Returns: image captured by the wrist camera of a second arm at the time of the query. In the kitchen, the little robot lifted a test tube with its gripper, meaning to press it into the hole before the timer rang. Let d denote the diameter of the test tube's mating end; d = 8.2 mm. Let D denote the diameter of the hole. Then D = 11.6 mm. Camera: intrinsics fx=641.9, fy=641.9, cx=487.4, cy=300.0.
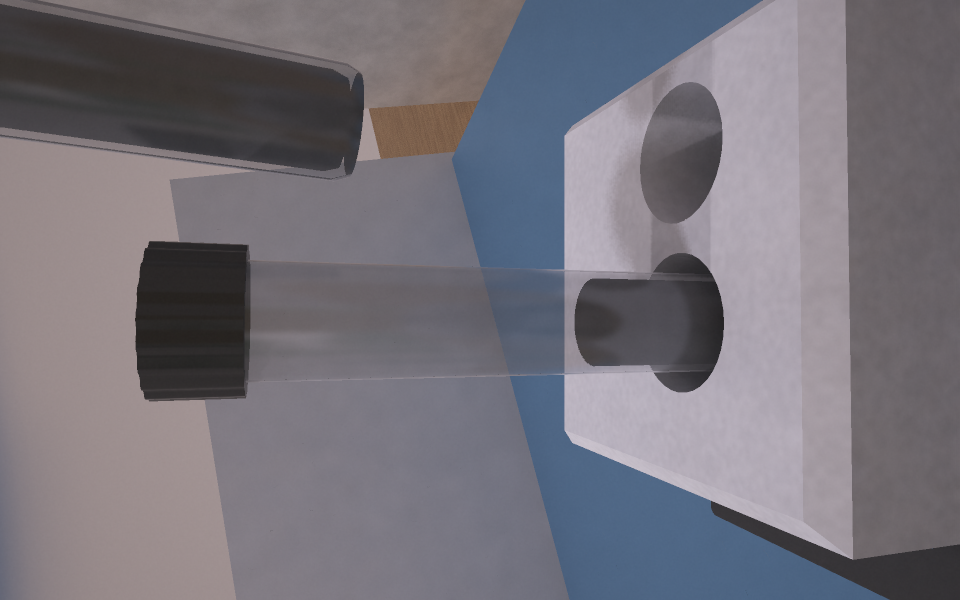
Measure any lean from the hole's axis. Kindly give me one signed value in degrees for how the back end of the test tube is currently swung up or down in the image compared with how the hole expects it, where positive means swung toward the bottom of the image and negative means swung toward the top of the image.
-4°
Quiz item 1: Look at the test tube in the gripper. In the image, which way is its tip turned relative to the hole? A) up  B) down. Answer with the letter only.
B
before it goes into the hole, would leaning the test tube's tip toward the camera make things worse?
no
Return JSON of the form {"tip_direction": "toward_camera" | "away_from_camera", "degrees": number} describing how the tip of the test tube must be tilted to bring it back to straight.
{"tip_direction": "toward_camera", "degrees": 3}
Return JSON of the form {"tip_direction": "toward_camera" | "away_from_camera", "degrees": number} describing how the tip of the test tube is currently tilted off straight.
{"tip_direction": "away_from_camera", "degrees": 3}
